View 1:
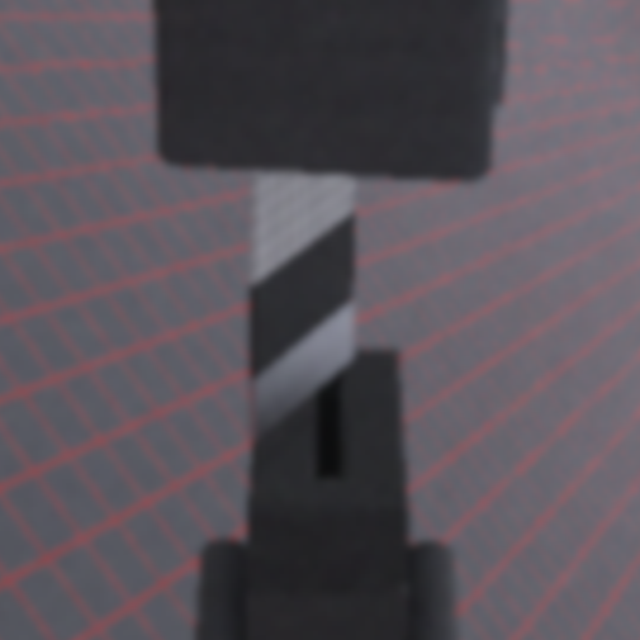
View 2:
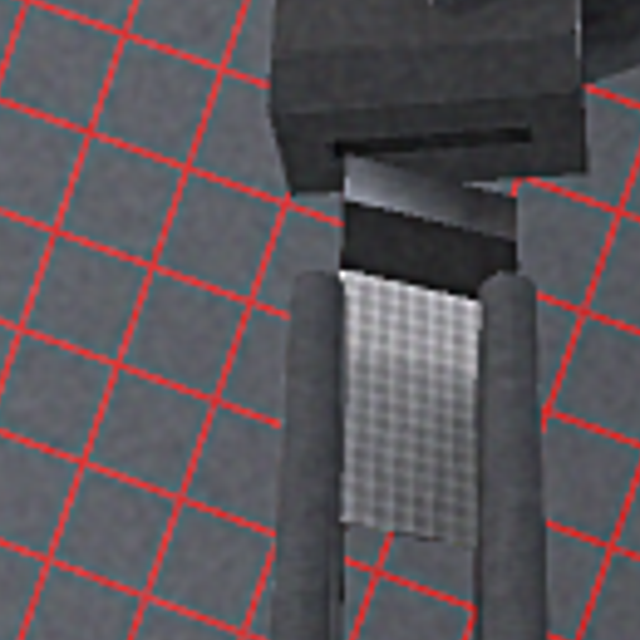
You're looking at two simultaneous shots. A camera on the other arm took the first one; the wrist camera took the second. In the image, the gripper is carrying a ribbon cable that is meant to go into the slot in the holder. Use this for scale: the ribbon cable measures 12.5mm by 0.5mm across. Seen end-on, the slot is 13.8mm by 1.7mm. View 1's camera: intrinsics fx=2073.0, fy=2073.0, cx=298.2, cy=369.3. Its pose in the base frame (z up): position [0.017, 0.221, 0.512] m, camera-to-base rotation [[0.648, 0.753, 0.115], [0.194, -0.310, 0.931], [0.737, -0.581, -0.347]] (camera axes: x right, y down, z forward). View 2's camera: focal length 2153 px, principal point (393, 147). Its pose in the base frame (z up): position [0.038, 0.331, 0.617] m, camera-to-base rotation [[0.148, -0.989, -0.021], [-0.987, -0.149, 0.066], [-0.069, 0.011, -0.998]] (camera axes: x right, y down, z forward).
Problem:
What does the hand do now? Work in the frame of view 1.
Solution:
Twist the ribbon cable 27° counterclockwise, as seen from its rear end. Shift the ribbon cable 2 mm right. Then guide it straight in.
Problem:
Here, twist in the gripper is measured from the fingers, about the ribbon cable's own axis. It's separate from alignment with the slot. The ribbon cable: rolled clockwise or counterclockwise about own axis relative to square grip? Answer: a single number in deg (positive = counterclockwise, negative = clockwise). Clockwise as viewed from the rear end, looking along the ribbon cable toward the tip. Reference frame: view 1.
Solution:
-20
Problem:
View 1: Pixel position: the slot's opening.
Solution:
(328, 420)
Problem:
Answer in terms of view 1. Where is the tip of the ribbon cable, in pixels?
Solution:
(303, 396)
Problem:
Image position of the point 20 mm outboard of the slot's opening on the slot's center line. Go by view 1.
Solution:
(331, 110)
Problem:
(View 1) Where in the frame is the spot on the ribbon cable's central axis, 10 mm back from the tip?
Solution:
(303, 245)
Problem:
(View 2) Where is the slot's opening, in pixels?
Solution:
(430, 145)
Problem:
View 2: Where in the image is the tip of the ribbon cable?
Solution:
(431, 177)
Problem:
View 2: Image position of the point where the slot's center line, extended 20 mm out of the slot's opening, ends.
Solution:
(428, 381)
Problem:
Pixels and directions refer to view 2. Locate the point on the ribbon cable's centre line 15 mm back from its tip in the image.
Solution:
(430, 352)
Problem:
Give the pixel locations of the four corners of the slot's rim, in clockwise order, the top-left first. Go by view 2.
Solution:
(330, 144), (528, 129), (530, 145), (333, 160)
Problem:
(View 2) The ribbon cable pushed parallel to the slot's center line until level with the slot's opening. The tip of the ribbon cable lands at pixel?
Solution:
(431, 160)
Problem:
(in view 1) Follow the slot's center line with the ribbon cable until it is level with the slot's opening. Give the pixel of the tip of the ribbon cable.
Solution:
(303, 419)
